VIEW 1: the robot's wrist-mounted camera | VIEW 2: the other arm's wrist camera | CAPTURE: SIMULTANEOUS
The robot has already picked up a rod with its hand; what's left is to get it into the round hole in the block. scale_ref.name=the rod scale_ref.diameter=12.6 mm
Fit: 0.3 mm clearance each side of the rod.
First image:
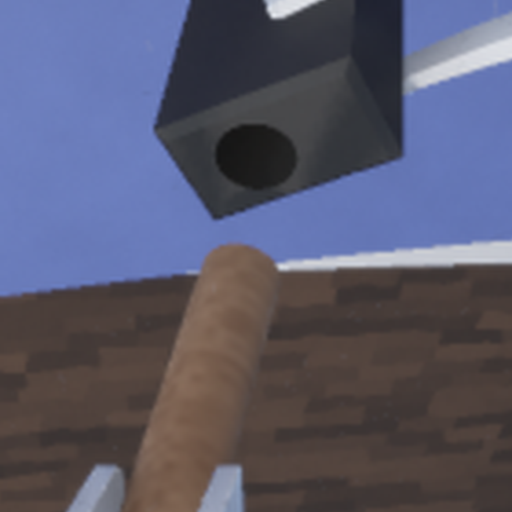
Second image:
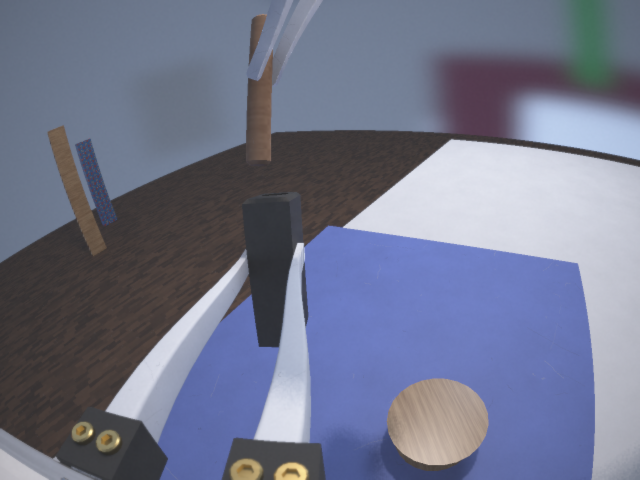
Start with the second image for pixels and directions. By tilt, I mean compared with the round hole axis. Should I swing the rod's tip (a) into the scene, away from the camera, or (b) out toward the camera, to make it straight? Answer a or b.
a
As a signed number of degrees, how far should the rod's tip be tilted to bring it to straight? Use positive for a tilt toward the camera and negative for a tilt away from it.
-5°
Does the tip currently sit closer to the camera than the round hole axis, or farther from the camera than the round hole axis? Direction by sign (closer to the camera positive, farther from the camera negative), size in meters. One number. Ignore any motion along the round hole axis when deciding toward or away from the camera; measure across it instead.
-0.0070
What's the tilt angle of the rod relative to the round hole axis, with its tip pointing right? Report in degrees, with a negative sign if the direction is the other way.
-4
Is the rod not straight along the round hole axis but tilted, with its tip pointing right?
No
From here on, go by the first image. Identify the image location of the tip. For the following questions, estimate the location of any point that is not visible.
(244, 266)
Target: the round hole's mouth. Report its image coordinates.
(255, 157)
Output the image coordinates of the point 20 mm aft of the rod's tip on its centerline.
(216, 358)
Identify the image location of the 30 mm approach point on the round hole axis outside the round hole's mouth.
(236, 283)
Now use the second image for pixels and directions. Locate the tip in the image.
(258, 165)
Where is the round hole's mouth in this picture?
(275, 194)
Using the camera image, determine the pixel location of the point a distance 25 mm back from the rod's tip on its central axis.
(258, 117)
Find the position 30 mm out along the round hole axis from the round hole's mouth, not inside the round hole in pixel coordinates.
(271, 132)
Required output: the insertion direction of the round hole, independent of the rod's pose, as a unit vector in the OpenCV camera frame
[0.05, 0.98, 0.21]
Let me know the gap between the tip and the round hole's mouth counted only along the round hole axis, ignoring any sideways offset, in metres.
0.0150
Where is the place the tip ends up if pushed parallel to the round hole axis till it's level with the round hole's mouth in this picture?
(260, 194)
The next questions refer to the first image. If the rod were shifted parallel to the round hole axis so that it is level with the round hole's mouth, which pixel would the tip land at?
(253, 206)
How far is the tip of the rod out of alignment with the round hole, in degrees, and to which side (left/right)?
6 degrees, right
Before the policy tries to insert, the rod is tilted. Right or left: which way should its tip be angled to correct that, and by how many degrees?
Left, 6 degrees
